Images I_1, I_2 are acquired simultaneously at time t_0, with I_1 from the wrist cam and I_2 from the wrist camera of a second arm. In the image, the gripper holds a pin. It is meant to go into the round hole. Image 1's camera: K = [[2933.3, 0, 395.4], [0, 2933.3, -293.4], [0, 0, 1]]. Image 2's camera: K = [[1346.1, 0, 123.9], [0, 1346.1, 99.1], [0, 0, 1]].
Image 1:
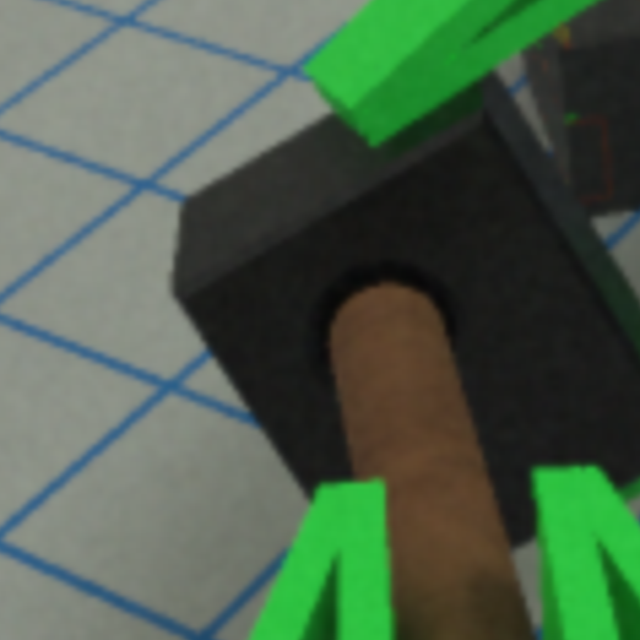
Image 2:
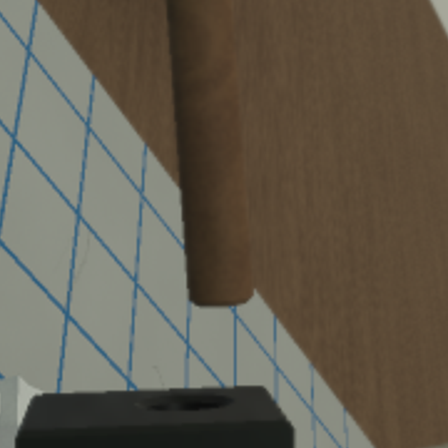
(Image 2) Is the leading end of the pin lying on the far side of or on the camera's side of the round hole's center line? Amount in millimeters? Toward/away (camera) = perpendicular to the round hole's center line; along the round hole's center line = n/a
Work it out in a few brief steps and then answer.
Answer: Image 2: tip at [221, 303], round hole at [185, 402]
Image 1: tip at [386, 335], round hole at [387, 339]
Let g be the gap along the axis, d the offset away from image 2's camera, and s the offset to the right in image 2
s ≈ 4.6 mm
In image 2 it looks 11.0 mm out along the axis: 0.99 g + 0.16 d = 11.0
In image 1 it looks 0.0 mm across the axis (right is positive): -0.91 d - 0.42 s = 0.0
Solving: g = 11.5 mm, d = -2.1 mm
Final answer: 2.1 mm to the camera's side
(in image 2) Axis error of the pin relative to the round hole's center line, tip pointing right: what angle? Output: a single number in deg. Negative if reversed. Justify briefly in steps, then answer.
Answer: Tip at [221, 303]
30 mm back along its center line: [202, 43]
If it were straight, that would be at [210, 43]
The difference has a component of 8.6 px left
At about 8.65 px/mm, that's 8.6 / 8.65 = 1.0 mm
Its back end leans asin(1.0 / 30) = 2° that way, so its tip points right
Final answer: 2
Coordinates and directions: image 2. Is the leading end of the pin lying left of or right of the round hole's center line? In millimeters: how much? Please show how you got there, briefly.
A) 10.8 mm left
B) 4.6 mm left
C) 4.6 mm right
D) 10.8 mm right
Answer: Tip at [221, 303], round hole at [185, 402]
Gap along the axis ≈ 11.5 mm
Pushed straight in, it lands at [225, 404]
Its miss has a component of 40.2 px right
Scale that way ≈ 8.67 px/mm
Offset = 40.2 / 8.67 = 4.6 mm
Final answer: C
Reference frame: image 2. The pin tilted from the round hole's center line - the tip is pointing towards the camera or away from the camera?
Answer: Away
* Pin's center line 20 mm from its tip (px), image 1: [419, 468]
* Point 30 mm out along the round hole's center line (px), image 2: [174, 144]
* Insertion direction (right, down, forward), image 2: [0.04, 1.00, -0.06]
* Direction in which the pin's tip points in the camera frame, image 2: [0.07, 1.00, 0.00]
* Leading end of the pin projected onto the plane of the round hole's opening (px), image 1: [382, 270]
